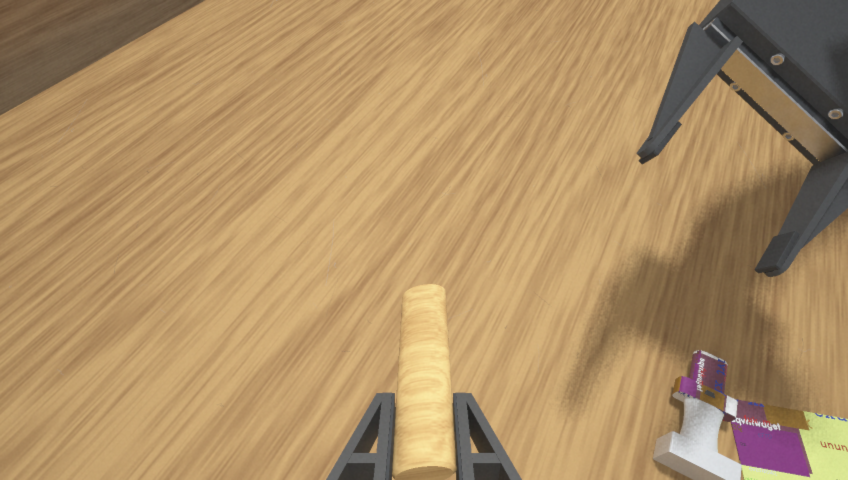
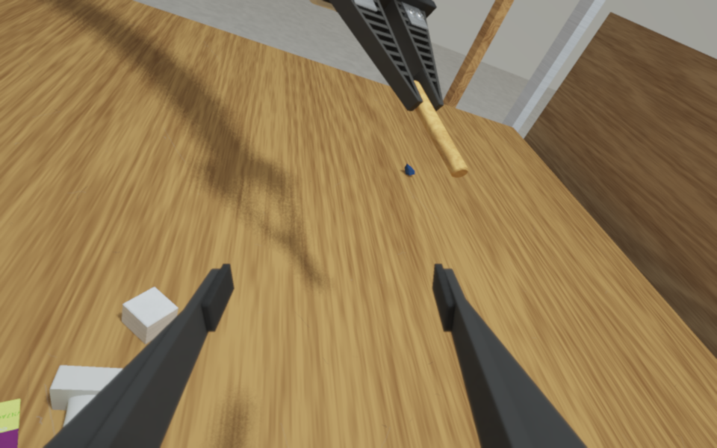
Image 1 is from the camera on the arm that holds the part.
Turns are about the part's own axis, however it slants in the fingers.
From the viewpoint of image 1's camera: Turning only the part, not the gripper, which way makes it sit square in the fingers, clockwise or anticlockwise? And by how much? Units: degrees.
clockwise, 15 deg
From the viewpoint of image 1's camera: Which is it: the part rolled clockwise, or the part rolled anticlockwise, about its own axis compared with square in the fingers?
anticlockwise
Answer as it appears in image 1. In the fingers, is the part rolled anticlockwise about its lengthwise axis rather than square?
yes
